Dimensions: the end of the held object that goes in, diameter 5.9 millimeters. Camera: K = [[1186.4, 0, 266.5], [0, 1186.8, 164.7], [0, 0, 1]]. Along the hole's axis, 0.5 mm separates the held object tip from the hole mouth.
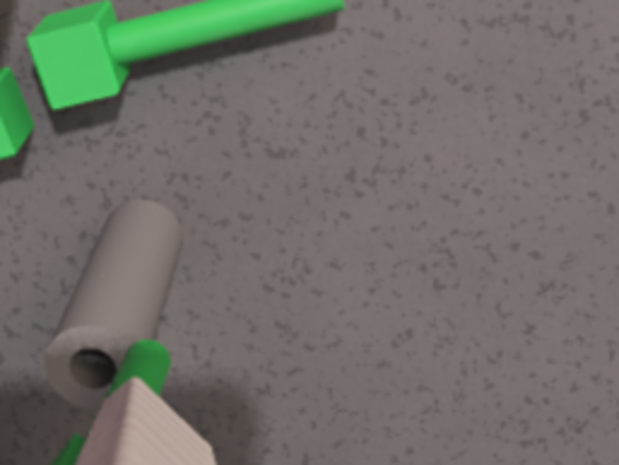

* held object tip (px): (147, 360)
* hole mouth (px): (92, 368)
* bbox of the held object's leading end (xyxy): [125, 339, 170, 382]
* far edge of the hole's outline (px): (86, 387)
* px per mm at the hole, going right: 7.8
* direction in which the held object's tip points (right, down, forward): [0.08, -0.26, 0.96]
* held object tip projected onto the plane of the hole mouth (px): (148, 358)

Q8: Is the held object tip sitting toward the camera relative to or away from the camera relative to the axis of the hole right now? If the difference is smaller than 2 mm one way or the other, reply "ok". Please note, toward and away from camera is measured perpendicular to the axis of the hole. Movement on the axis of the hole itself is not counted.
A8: toward

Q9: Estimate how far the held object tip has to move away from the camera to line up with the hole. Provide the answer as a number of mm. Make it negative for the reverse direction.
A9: 4.1

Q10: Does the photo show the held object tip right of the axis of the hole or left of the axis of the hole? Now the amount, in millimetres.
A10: right, 6.3 mm

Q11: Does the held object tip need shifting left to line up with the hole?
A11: yes

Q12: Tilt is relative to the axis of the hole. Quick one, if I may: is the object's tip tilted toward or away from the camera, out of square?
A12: Away
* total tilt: 8°
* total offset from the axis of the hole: 7.5 mm
